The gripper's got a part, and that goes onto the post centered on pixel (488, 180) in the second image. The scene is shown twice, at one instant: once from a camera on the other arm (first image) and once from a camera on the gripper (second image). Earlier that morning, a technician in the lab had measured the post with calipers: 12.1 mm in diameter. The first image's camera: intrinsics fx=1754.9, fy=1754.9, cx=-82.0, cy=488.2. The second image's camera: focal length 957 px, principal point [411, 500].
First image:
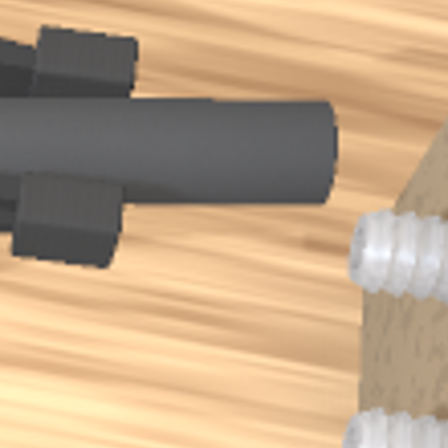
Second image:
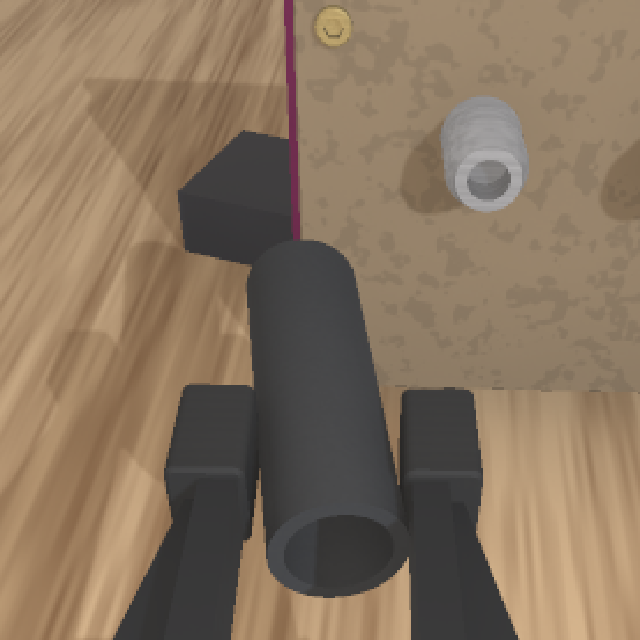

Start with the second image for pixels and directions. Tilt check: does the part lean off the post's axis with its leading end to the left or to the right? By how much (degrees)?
Left, 8°
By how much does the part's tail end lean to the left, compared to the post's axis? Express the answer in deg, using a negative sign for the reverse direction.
-8
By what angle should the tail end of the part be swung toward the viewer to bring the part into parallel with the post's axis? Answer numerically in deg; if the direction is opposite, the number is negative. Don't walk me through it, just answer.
2
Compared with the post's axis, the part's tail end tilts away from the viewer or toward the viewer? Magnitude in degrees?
Away, 2°
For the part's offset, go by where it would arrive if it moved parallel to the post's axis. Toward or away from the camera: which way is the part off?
Away from the camera
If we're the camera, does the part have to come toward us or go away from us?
toward us
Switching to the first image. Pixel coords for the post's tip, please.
[357, 248]
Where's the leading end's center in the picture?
[324, 153]
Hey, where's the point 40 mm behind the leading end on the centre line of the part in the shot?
[68, 151]
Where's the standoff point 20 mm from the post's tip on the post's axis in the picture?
[217, 228]
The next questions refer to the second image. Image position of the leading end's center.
[301, 286]
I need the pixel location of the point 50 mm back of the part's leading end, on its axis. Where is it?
[337, 538]
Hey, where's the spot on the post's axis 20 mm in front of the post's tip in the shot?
[502, 257]
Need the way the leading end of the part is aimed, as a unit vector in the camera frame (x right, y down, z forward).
[-0.16, -0.72, 0.67]
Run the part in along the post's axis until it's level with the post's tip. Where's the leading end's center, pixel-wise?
[302, 282]
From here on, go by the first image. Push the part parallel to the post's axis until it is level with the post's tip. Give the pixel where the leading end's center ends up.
[332, 154]
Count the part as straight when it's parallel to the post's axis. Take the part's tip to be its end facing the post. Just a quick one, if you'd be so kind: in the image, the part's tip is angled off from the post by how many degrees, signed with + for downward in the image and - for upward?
-7°
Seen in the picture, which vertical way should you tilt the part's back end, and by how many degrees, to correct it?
Up, 7°
